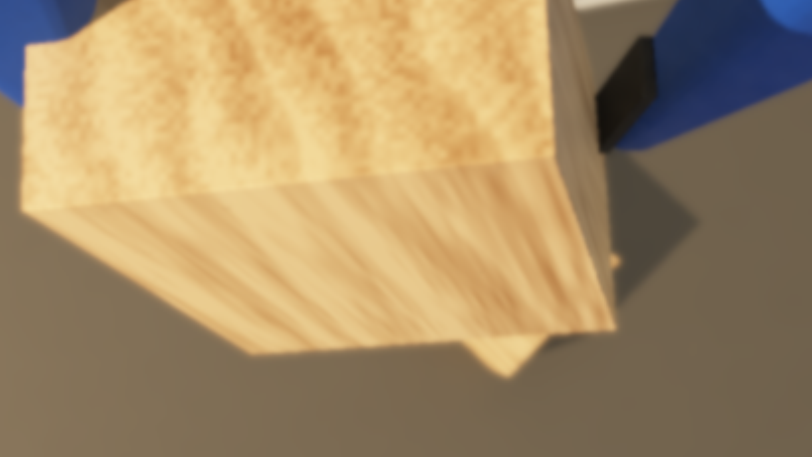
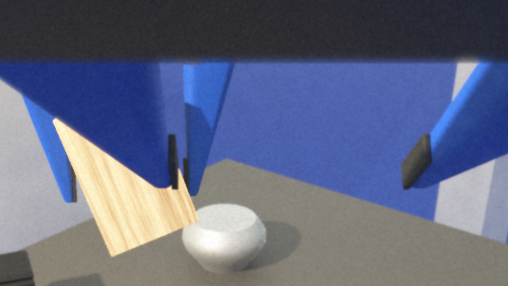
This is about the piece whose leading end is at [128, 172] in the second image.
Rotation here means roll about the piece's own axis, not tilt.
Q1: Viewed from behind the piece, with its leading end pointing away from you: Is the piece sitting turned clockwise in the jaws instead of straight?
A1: yes

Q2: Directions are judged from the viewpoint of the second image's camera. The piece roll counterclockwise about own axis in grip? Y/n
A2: yes

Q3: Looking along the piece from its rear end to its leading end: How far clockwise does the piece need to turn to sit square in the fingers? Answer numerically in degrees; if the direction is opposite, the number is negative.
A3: -19

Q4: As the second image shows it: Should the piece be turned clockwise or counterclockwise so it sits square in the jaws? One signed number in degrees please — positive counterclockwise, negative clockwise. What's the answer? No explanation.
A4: -19
